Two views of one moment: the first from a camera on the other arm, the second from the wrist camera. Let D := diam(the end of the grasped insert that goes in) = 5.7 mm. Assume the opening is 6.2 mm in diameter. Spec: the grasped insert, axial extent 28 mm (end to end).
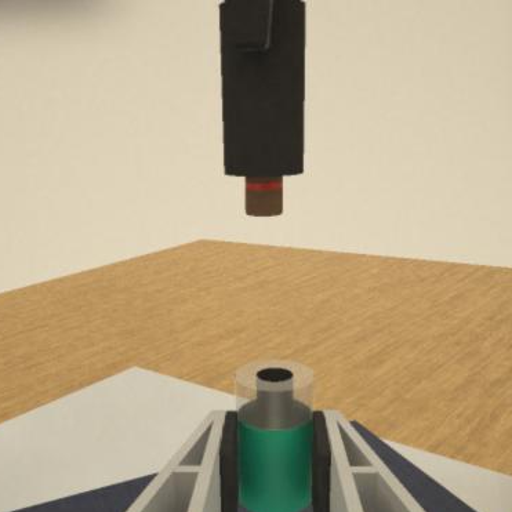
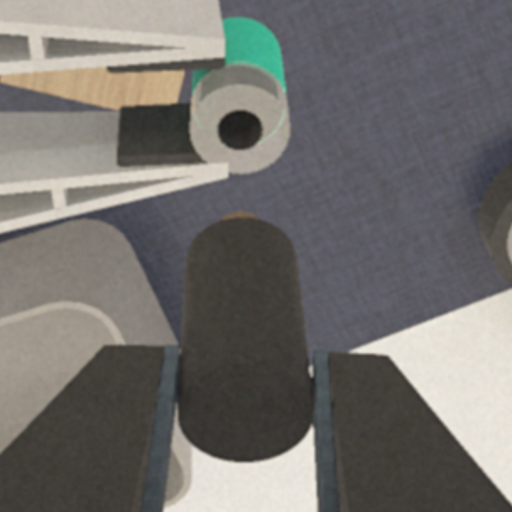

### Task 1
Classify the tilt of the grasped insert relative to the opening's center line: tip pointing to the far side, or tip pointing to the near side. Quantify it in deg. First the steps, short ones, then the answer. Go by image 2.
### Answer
If it were straight, the grasped insert would be seen about 34° from end-on
It's seen about 34° from end-on
Its back end leans 34 - 34 = 0°
Final answer: 0°
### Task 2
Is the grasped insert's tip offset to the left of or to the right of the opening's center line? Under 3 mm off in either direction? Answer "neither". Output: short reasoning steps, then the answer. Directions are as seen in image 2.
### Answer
Tip at (240, 232), opening at (240, 130)
Gap along the axis ≈ 26.7 mm
Pushed straight in, it lands at (237, 120)
Its miss has a component of 2.6 px left
Scale that way ≈ 7.48 px/mm
Offset = 2.6 / 7.48 = 0.3 mm
Final answer: neither
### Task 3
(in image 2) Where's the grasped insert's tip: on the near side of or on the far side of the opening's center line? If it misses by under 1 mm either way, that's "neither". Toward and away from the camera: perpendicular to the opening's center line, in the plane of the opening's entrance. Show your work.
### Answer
Image 2: tip at (240, 232), opening at (240, 130)
Image 1: tip at (264, 213), opening at (274, 374)
Let g be the gap along the axis, d the offset away from image 2's camera, and s the offset to the right in image 2
s ≈ -0.3 mm
In image 2 it looks 11.2 mm out along the axis: 0.47 g + 0.88 d = 11.2
In image 1 it looks 24.4 mm out along the axis: 0.92 g + 0.39 s = 24.4
Solving: g = 26.6 mm, d = -1.5 mm
Final answer: Near side
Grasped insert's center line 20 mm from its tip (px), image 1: (262, 70)
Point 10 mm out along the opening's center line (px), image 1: (274, 317)
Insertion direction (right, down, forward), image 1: [0.02, 0.93, 0.36]
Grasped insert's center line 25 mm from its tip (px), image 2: (245, 389)
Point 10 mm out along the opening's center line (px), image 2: (241, 167)
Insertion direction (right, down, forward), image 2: [-0.04, -0.56, 0.83]
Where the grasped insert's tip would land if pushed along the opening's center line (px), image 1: (265, 375)
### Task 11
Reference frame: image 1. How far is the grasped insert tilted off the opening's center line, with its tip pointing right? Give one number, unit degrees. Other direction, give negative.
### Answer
0
